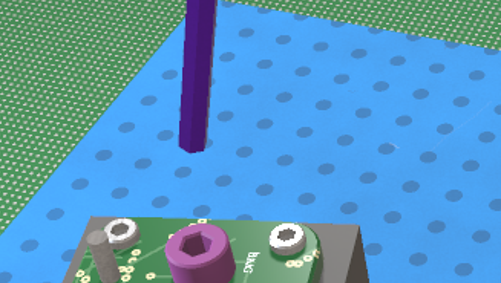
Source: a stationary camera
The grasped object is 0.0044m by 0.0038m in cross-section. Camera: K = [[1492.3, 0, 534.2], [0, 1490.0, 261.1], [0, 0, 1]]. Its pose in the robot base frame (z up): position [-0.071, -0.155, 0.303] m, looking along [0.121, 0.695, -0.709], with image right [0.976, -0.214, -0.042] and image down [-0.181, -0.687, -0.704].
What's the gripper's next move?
Tilt the grasped object's top 13° left and 6° to the far side, pivoting on its tip. Twist it 2° clockwise, as seen from its top. Move the grasped object 3 mm left and 2 mm to the far side. Then slide it straight in.
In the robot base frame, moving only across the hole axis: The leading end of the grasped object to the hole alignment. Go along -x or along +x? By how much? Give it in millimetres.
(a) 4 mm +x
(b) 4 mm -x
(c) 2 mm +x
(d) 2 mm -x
b
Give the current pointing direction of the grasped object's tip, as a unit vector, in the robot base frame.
[-0.24, 0.08, -0.97]
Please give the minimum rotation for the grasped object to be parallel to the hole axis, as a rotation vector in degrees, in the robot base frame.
[-4, -14, 0]
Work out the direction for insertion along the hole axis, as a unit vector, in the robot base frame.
[0.00, 0.00, -1.00]
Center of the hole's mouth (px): (196, 243)
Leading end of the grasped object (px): (192, 145)
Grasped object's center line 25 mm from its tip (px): (201, 11)
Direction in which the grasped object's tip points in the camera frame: [-0.21, 0.67, 0.71]
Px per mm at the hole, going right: 6.4
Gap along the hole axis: 21 mm
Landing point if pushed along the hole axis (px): (220, 247)
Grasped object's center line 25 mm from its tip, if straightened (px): (154, 6)
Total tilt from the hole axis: 15°
